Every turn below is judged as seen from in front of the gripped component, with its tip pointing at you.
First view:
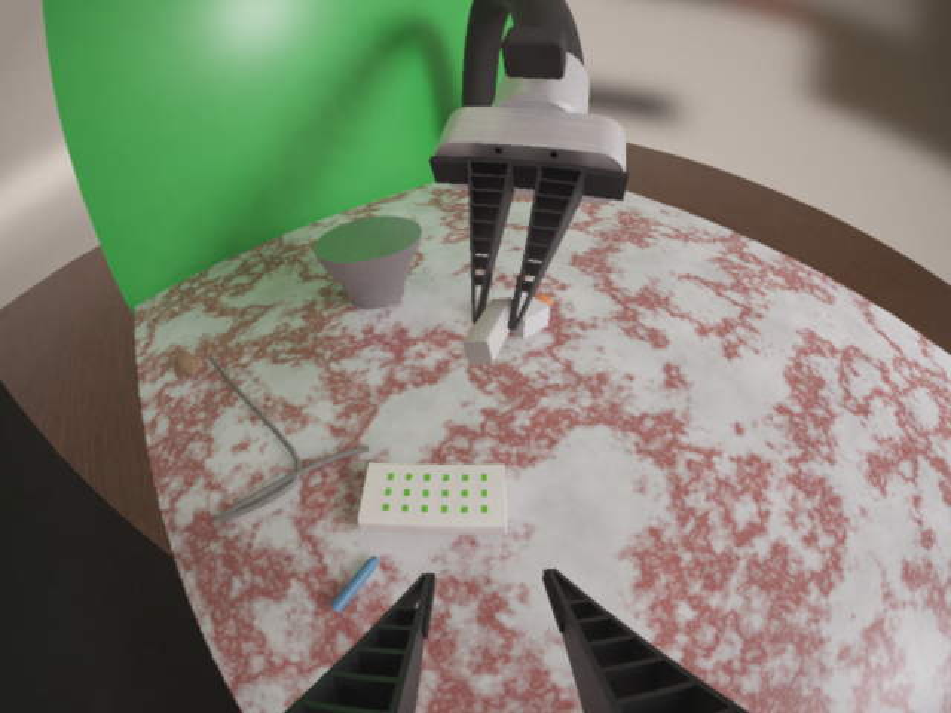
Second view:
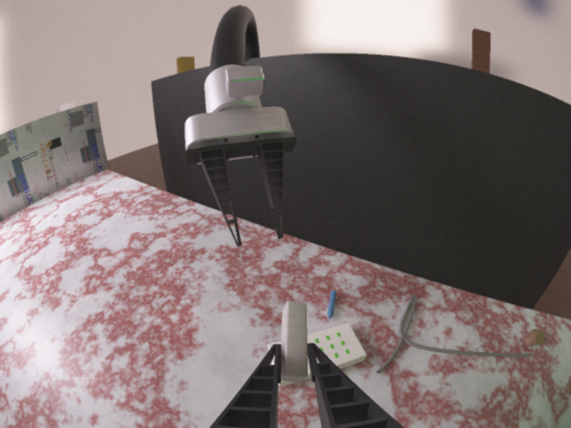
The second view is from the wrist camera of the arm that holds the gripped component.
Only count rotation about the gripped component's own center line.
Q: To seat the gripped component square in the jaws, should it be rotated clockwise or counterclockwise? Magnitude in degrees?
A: 15° clockwise
